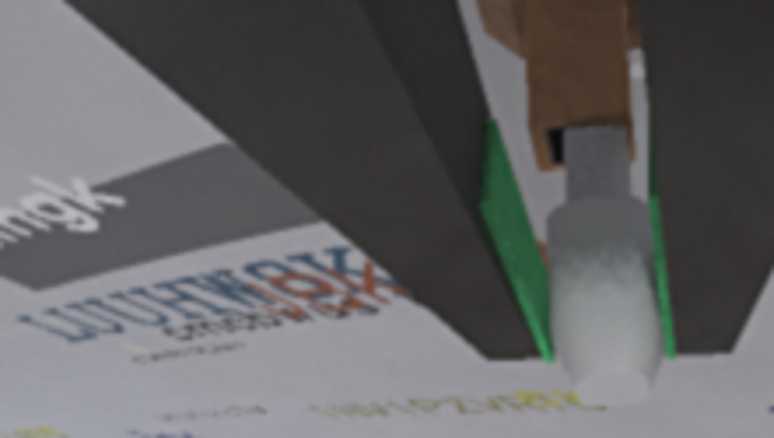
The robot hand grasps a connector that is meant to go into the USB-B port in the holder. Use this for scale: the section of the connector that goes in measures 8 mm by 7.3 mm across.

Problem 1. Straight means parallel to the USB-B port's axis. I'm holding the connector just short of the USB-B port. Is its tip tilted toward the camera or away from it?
Away from the camera.
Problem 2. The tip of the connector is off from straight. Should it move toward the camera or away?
toward
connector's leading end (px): (597, 143)
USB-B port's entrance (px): (583, 143)
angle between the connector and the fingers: 84 deg
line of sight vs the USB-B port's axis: 61 deg
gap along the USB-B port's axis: 1.6 mm
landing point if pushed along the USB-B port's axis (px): (596, 132)
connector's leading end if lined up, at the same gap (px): (584, 154)
